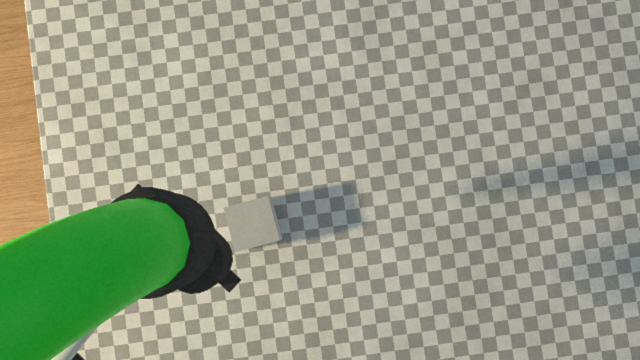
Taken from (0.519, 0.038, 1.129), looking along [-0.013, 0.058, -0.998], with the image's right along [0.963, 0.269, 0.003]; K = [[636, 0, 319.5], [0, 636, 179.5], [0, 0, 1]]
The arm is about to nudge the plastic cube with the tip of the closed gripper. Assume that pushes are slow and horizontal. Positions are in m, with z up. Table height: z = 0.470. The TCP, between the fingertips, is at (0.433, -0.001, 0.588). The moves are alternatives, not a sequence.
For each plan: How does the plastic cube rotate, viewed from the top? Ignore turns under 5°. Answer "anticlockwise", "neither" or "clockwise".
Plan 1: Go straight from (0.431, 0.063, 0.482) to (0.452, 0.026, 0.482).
neither
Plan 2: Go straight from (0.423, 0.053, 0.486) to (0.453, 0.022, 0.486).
neither
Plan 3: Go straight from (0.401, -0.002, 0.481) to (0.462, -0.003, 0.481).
anticlockwise
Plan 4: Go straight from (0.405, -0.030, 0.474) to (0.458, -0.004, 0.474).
anticlockwise
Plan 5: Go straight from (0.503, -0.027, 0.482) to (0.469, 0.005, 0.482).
neither
